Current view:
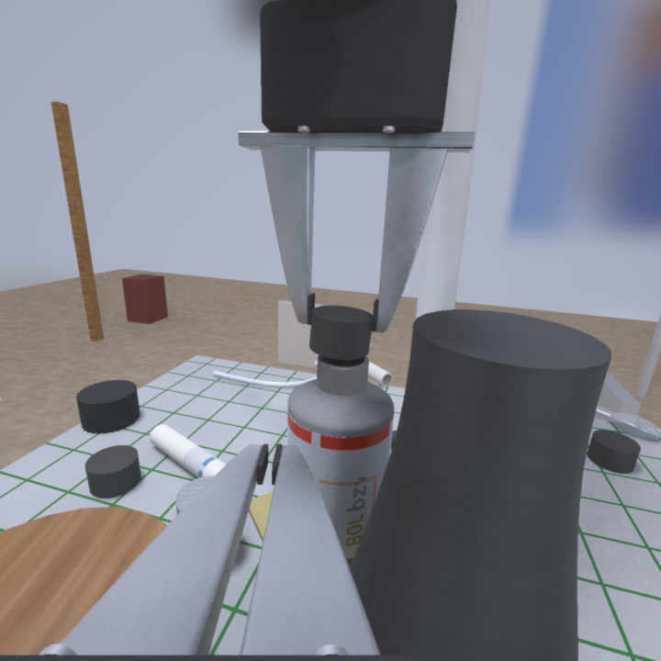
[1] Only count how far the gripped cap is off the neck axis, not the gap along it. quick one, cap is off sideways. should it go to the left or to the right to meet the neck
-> to the right

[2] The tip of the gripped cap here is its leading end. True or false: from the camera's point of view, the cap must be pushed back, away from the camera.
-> False

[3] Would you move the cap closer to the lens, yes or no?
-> Yes

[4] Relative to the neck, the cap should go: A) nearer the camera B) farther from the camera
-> A

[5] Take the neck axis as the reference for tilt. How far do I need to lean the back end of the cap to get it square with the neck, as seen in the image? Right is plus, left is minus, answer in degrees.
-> -3°

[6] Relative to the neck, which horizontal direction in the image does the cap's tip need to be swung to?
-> Right

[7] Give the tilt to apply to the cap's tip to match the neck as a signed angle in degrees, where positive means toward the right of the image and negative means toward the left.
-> +3°
